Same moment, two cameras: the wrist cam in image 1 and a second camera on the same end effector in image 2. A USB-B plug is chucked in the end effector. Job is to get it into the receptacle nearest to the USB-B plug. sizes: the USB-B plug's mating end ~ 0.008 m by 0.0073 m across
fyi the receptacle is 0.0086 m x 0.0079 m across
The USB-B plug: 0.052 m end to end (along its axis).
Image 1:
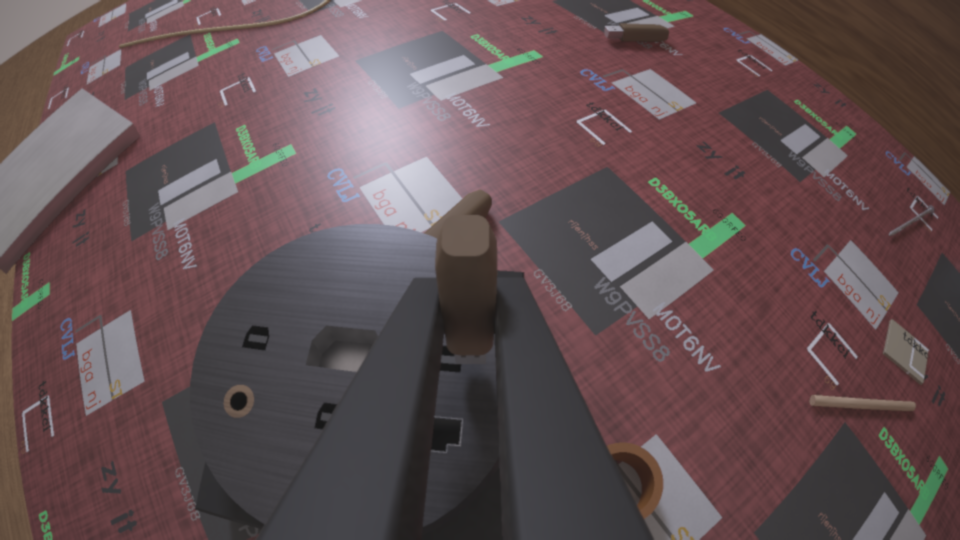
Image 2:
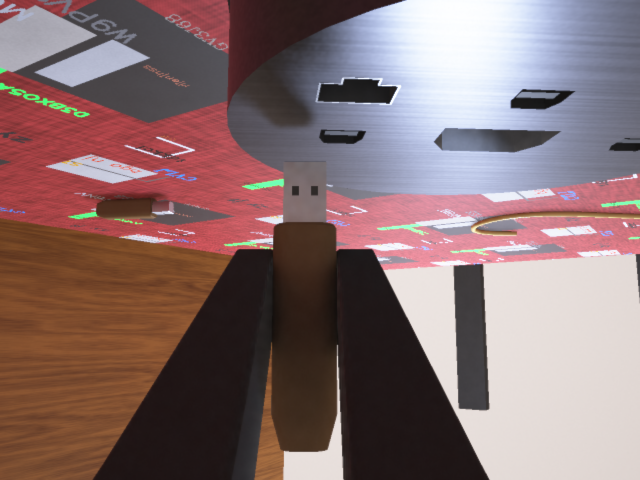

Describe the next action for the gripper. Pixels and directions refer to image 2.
Twist the USB-B plug 5° clockwise, as seen from its tail end. Shift the USB-B plug 0.69 cm right and 0.07 cm to the far side. Then push it straight in.
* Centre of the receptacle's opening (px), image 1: (446, 358)
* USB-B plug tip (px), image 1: (470, 352)
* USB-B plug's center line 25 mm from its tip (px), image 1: (468, 307)
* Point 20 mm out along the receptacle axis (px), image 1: (441, 326)
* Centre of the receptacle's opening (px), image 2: (341, 137)
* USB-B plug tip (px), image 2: (305, 166)
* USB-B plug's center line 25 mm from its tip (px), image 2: (305, 296)
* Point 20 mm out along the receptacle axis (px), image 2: (341, 238)
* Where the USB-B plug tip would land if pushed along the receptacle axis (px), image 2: (305, 136)
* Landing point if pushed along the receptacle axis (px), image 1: (471, 360)
